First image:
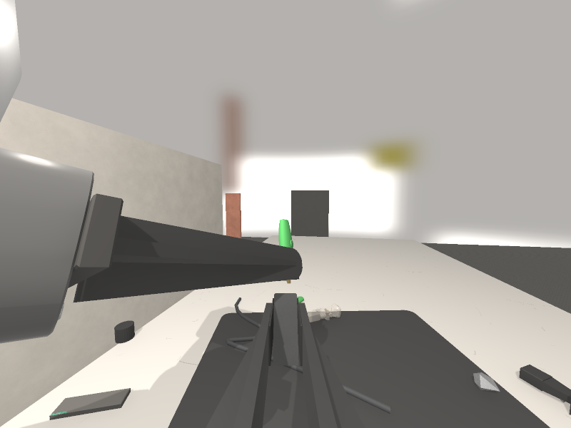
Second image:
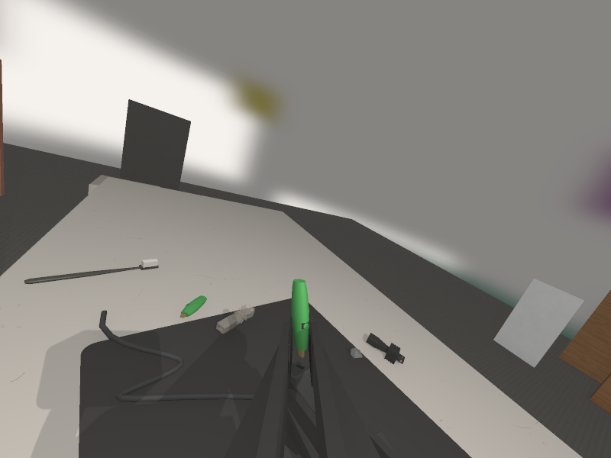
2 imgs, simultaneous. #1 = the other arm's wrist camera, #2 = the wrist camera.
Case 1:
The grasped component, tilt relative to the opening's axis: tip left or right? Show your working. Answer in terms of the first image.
Tip at (288, 283)
30 mm back along its center line: (285, 244)
If it were straight, that would be at (288, 244)
The difference has a component of 2.6 px left
At about 1.25 px/mm, that's 2.6 / 1.25 = 2.1 mm
Its tail end leans asin(2.1 / 30) = 4° that way, so its tip points right
Final answer: Right
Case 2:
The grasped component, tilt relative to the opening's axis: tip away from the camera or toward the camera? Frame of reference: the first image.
Away
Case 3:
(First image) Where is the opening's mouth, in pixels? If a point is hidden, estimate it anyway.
(289, 293)
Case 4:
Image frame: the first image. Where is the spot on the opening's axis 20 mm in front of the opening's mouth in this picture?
(288, 266)
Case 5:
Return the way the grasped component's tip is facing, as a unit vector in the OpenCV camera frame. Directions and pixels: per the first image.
[0.08, 0.93, -0.35]
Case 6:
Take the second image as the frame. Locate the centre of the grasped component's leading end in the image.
(301, 356)
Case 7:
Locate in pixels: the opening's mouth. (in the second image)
(300, 366)
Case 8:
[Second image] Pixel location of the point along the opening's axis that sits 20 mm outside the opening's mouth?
(299, 334)
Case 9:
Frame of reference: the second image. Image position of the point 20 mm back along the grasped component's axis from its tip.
(300, 325)
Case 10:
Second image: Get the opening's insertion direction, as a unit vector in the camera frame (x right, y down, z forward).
[0.03, 0.99, -0.11]
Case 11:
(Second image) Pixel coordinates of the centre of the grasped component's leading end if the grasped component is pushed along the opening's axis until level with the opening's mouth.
(301, 367)
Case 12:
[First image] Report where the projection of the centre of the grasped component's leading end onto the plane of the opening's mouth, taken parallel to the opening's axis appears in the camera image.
(289, 293)
